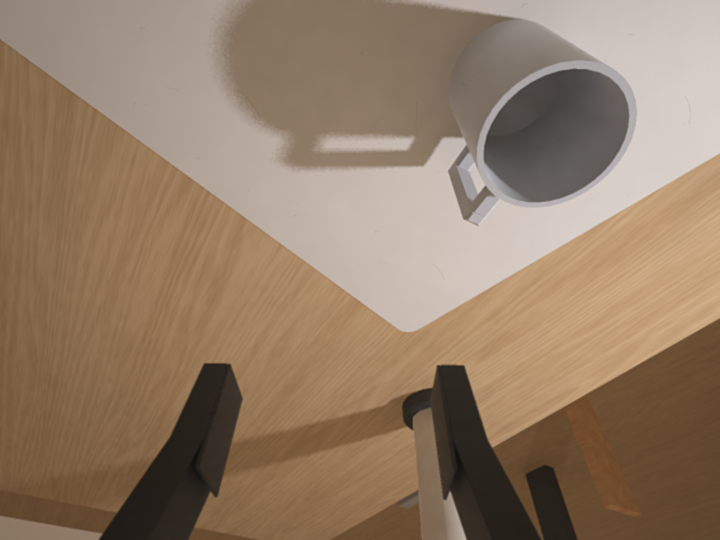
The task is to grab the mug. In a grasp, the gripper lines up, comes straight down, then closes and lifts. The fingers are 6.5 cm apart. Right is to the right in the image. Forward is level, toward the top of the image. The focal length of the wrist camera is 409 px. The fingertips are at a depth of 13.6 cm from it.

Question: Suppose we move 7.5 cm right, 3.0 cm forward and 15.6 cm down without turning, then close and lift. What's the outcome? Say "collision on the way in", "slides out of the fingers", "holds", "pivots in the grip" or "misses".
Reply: holds
